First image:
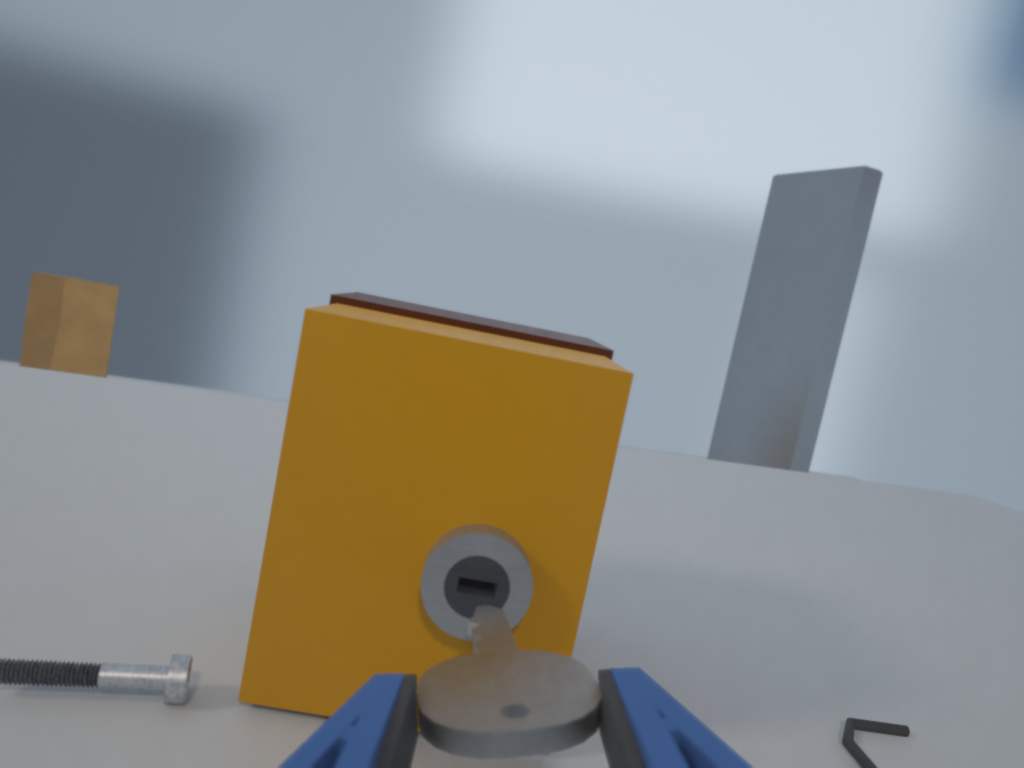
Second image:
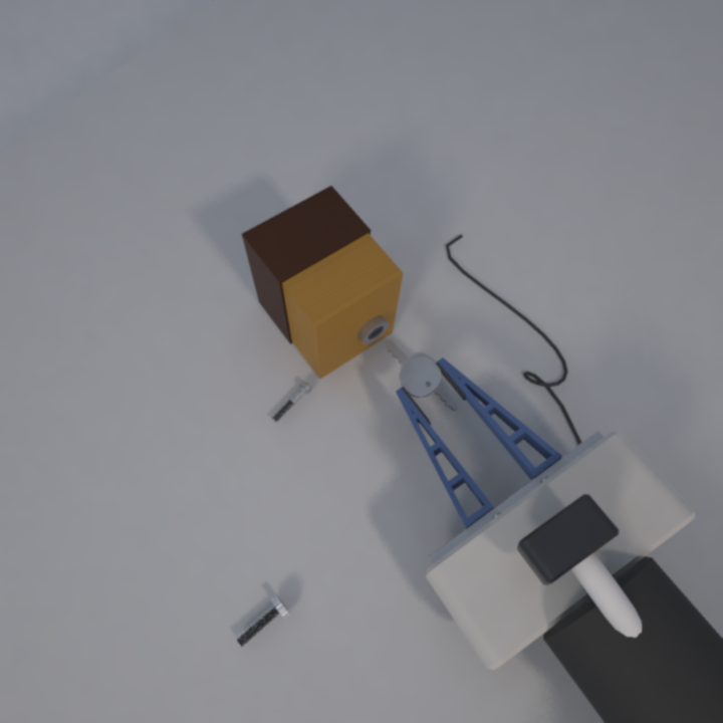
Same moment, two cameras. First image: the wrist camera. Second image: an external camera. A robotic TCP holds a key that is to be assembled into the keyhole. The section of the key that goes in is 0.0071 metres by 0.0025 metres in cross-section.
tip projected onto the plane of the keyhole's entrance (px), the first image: (482, 596)
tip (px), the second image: (384, 341)
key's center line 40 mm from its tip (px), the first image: (511, 710)
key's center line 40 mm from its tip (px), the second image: (424, 380)
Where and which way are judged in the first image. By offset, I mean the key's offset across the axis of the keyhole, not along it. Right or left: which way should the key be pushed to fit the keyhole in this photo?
It should be pushed to the left.
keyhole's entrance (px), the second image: (375, 332)
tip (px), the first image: (483, 612)
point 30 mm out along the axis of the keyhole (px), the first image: (477, 657)
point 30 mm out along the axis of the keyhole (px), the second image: (402, 365)
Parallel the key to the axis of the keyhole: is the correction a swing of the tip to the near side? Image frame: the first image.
yes
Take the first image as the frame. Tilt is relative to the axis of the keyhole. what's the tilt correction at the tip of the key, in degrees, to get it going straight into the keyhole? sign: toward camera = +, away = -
+3.3°
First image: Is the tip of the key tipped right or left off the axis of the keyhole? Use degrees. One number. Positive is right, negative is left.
-5.2
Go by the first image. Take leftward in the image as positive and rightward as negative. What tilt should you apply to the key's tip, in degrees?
-5.2°
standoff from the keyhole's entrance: 0.76 cm
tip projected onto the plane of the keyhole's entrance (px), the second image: (377, 332)
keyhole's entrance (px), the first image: (476, 587)
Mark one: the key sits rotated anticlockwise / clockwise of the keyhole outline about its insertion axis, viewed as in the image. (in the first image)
anticlockwise
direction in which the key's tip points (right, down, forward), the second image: [-0.65, -0.67, 0.36]
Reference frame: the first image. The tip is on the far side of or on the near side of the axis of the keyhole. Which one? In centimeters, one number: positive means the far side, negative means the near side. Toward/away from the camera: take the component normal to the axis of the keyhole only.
0.19
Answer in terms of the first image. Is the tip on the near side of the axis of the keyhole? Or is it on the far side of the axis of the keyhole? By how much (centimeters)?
far side, 0.19 cm
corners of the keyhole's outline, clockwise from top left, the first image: (459, 576), (497, 583), (494, 598), (456, 591)
